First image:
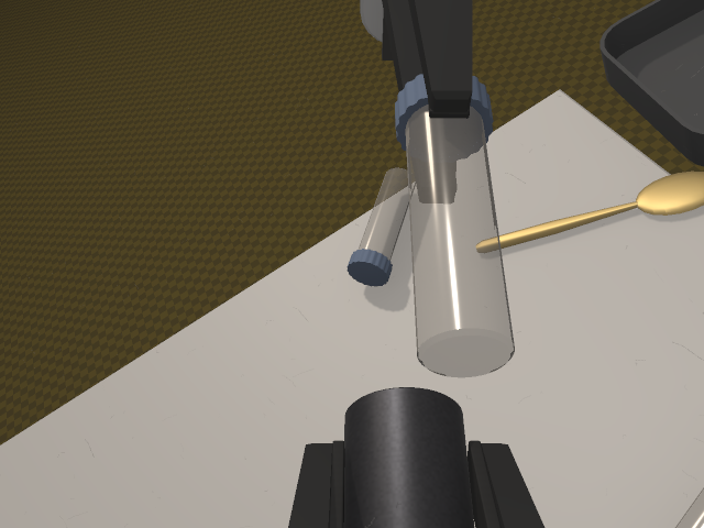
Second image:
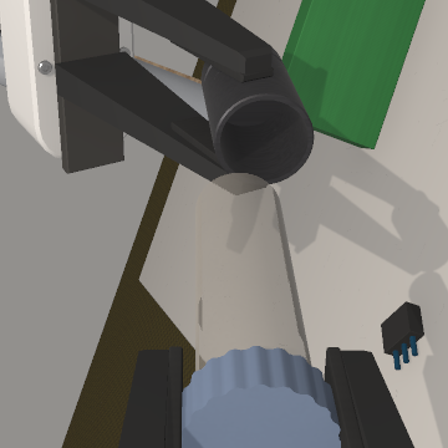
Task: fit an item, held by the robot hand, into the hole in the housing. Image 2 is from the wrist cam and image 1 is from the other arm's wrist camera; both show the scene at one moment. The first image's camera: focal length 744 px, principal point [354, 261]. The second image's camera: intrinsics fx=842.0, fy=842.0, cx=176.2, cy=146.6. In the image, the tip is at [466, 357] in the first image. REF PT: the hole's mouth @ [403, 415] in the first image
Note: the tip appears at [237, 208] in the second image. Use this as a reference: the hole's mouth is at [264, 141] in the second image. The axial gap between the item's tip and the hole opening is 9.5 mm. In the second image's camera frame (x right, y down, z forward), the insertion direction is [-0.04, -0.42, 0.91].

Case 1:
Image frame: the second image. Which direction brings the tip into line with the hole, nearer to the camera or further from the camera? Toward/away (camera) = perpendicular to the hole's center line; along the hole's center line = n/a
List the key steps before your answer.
The second image: tip at [237, 208], hole at [264, 141]
The first image: tip at [466, 357], hole at [403, 415]
Let g be the gap along the axis, d the offset away from the second image's camera, and s the offset to the right in the second image
s ≈ -10.2 mm
In the second image it looks 13.1 mm out along the axis: 0.44 g + 0.9 d + 0.05 s = 13.1
In the first image it looks 11.3 mm out along the axis: 0.89 g - 0.15 d - 0.44 s = 11.3
Solving: g = 9.4 mm, d = 10.5 mm
Final answer: Nearer
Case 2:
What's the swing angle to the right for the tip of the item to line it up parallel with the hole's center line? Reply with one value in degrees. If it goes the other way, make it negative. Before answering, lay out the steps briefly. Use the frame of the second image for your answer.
Tip at [237, 208]
50 mm back along its center line: [251, 345]
If it were straight, that would be at [268, 344]
The difference has a component of 17.1 px to the left
At about 5.56 px/mm, that's 17.1 / 5.56 = 3.1 mm
Its tail end leans asin(3.1 / 50) = 4° that way, so its tip points to the right
Final answer: -4
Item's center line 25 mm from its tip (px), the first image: [456, 258]
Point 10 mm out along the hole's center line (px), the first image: [401, 373]
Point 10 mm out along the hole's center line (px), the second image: [270, 159]
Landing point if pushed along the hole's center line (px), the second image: [233, 189]
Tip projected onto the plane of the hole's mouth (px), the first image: [470, 398]
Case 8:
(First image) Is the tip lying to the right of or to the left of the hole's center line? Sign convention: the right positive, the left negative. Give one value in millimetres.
13.6
